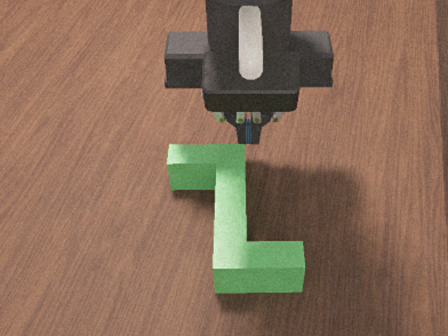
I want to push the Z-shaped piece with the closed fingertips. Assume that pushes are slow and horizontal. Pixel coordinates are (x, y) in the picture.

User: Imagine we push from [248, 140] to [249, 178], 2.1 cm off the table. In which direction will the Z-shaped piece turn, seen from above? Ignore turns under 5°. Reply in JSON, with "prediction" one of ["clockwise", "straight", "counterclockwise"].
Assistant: {"prediction": "straight"}
